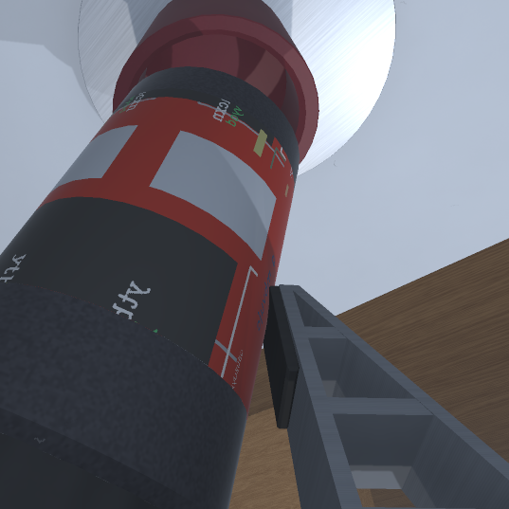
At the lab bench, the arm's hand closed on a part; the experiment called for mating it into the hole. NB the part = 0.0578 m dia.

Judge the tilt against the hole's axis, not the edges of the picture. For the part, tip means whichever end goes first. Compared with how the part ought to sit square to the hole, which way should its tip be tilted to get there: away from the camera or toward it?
Away from the camera
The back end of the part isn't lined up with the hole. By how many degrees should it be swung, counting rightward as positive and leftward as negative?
+15°
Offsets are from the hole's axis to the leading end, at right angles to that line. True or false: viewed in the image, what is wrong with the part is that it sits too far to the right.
False
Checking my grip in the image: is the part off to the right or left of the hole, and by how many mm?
Left, 2.2 mm
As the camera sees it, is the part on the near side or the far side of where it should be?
the near side
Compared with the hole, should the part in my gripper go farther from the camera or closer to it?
It should go farther from the camera.
